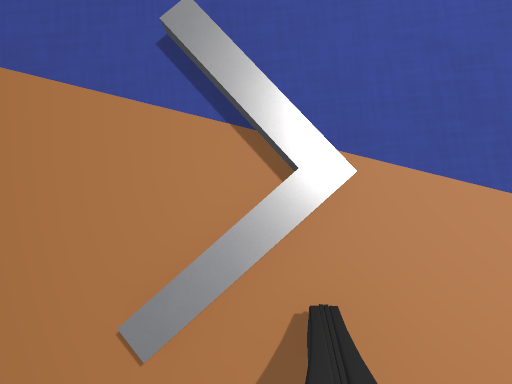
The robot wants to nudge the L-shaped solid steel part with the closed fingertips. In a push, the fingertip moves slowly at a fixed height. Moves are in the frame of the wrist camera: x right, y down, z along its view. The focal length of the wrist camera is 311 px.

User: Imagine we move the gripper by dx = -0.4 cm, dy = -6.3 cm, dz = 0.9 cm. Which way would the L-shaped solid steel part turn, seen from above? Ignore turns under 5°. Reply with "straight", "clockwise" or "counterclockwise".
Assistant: counterclockwise
